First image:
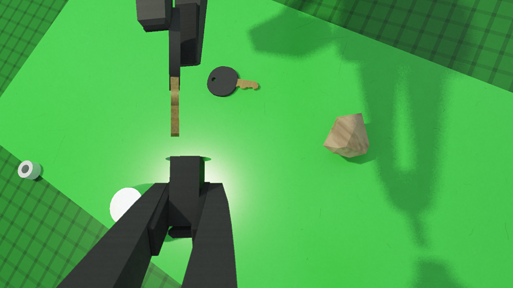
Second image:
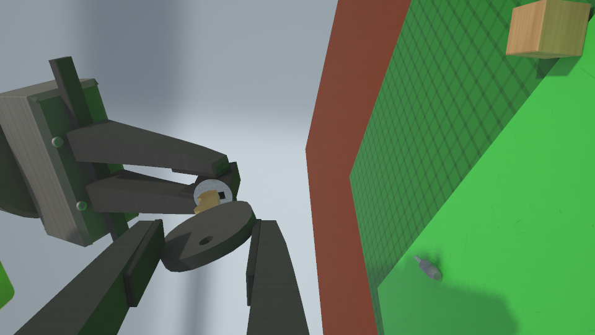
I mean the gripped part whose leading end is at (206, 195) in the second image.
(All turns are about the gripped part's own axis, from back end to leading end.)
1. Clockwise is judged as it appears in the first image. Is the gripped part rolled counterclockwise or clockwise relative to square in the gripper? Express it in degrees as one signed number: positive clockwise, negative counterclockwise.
22
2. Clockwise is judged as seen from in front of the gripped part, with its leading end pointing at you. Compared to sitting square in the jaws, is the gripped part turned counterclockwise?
no
